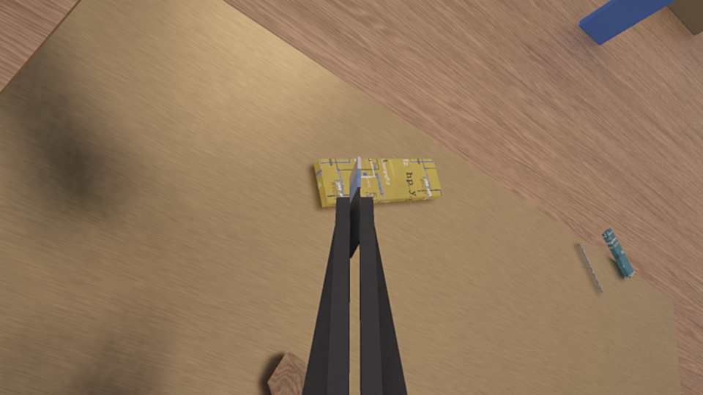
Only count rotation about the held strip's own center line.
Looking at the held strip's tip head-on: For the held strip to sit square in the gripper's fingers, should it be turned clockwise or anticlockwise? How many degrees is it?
13.5 degrees clockwise
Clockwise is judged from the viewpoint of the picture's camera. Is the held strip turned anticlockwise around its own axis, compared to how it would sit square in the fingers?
no
